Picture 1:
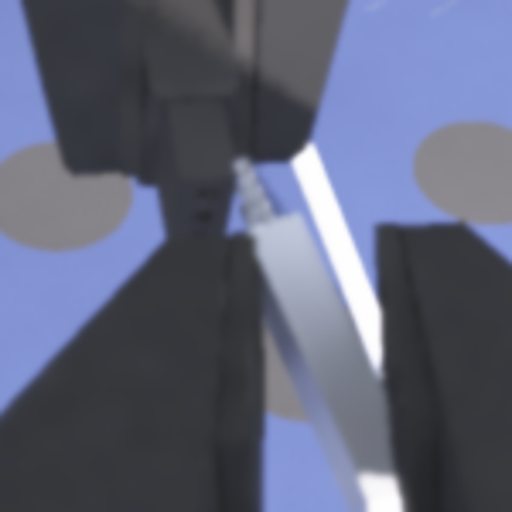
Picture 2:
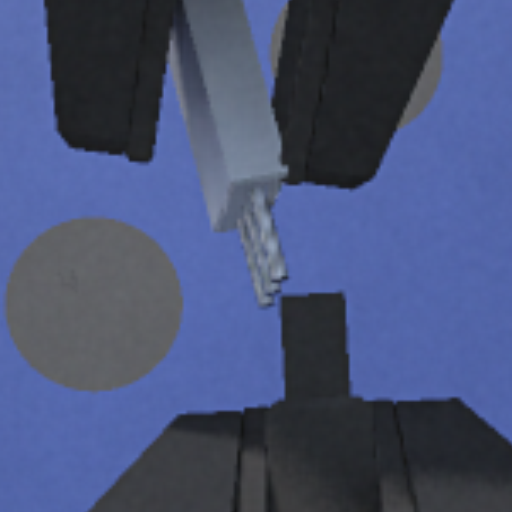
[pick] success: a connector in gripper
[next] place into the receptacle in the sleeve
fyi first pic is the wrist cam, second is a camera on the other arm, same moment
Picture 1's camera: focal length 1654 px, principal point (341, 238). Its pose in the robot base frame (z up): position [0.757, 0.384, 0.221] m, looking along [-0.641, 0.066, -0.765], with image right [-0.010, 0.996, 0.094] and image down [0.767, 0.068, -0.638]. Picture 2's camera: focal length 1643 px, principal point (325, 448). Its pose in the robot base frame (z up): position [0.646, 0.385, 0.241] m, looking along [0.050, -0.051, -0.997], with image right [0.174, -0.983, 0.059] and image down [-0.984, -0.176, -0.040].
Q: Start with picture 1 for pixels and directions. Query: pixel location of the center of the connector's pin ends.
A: (243, 185)
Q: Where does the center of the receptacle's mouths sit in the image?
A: (202, 218)
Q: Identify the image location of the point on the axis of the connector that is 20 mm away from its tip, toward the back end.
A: (334, 383)
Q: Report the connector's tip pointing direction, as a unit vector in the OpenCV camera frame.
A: [-0.39, -0.80, 0.46]
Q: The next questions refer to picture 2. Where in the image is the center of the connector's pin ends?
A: (273, 293)
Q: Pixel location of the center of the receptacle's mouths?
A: (313, 311)
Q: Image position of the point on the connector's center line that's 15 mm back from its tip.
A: (225, 113)
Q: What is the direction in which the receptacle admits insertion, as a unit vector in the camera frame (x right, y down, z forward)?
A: [0.06, 0.99, -0.15]
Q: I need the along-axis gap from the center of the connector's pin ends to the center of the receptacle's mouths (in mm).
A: 0.4
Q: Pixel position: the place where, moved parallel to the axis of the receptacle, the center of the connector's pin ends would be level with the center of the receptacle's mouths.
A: (274, 298)
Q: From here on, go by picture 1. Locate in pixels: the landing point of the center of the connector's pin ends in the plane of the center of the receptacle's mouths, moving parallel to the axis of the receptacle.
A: (242, 181)
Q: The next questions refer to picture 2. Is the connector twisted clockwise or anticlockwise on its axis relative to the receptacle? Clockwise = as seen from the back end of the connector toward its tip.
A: anticlockwise
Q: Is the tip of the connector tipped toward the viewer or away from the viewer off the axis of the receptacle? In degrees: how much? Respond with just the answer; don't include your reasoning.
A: 0 degrees
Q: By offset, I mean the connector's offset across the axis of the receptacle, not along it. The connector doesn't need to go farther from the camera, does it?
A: Yes, it does.
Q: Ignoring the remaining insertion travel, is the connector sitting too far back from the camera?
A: No.
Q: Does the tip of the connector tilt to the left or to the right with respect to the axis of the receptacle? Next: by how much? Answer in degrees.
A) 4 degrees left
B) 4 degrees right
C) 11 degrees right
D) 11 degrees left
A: C
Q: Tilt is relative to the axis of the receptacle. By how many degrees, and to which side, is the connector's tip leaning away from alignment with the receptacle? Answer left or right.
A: 11 degrees, right
